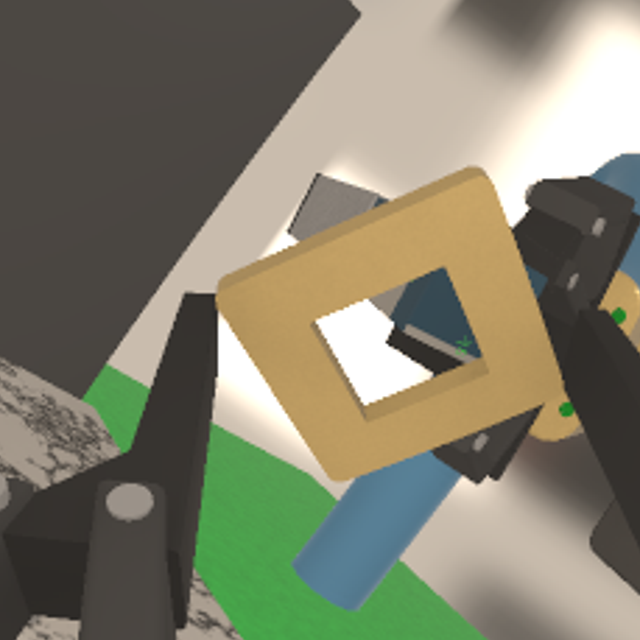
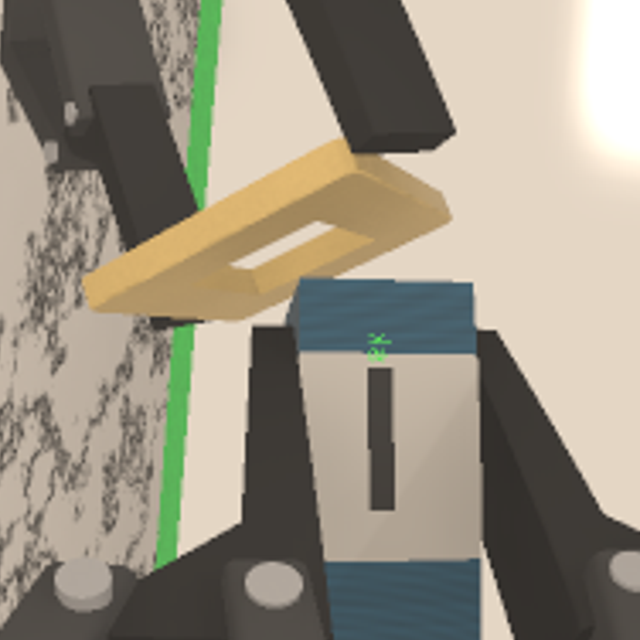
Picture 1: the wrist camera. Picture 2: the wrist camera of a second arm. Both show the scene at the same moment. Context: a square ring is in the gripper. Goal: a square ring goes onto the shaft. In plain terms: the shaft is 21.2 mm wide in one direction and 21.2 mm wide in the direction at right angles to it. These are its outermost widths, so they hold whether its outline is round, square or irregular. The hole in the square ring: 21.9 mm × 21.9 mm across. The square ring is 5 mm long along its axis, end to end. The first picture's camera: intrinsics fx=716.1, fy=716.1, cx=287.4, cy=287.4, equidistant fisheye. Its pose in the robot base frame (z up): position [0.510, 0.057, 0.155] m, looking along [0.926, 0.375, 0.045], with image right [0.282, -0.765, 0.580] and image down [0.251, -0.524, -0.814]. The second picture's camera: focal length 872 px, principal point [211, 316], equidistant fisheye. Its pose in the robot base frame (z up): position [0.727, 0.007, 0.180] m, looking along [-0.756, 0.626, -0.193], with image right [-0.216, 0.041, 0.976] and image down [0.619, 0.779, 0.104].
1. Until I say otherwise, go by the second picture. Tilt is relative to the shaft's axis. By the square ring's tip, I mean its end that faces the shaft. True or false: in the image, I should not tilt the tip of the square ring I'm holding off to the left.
False
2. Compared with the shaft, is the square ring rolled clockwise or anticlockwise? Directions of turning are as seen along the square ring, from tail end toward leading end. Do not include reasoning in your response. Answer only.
clockwise
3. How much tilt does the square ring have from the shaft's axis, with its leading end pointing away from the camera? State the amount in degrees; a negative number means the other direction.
3
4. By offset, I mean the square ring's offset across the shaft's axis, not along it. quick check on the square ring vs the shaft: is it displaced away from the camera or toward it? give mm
away from the camera, 14.2 mm
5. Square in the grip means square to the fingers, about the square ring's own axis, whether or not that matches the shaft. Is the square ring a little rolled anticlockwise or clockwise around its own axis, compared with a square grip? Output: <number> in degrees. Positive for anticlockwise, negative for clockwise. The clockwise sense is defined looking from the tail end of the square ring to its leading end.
30
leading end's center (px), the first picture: [399, 333]
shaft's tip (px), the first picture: [478, 304]
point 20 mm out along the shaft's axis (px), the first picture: [530, 335]
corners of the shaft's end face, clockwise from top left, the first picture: [460, 226], [548, 278], [494, 377], [403, 332]
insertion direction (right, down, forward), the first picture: [-0.16, -0.22, 0.96]
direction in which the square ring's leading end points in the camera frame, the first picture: [0.00, -0.50, 0.87]
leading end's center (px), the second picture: [285, 262]
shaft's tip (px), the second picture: [371, 303]
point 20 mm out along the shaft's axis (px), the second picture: [366, 162]
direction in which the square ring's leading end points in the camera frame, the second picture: [0.31, 0.92, -0.23]
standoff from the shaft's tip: 10.3 mm
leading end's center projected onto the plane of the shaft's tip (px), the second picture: [285, 329]
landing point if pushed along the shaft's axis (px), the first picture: [381, 316]
